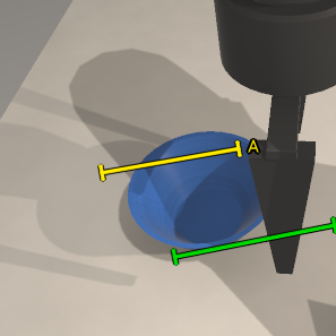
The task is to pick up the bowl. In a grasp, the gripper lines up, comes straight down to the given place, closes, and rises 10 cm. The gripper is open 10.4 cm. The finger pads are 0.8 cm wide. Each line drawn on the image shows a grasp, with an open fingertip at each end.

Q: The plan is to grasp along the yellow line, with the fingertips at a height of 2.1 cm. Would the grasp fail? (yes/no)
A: yes
